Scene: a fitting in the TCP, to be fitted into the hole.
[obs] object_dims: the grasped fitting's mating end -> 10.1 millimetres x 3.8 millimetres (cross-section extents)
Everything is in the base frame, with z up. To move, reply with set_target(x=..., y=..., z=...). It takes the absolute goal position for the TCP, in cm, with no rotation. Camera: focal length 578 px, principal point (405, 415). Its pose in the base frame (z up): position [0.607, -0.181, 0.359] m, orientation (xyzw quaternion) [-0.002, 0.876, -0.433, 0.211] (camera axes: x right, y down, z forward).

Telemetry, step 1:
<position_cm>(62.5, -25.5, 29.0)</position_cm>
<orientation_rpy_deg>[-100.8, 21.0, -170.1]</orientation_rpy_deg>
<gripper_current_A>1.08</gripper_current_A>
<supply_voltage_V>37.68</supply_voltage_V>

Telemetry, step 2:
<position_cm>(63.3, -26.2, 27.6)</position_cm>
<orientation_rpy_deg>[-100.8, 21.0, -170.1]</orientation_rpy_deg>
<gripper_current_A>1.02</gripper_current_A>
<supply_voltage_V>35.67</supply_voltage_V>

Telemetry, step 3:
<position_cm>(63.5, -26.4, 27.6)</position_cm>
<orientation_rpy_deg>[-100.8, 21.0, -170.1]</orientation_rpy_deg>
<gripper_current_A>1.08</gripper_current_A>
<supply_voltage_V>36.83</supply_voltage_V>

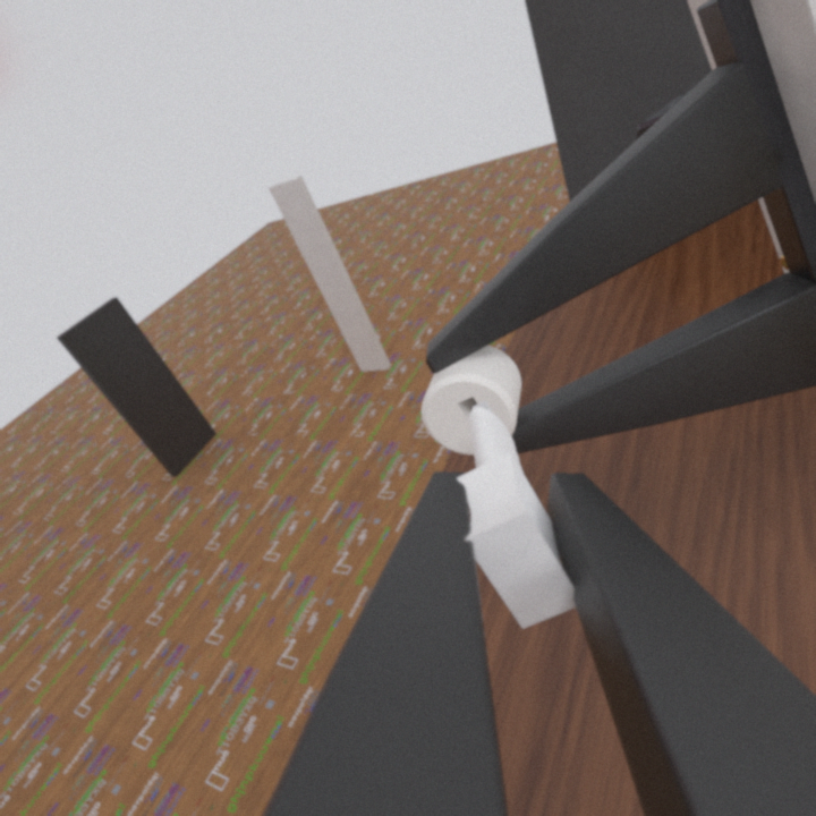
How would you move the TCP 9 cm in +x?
set_target(x=72.5, y=-26.4, z=27.6)
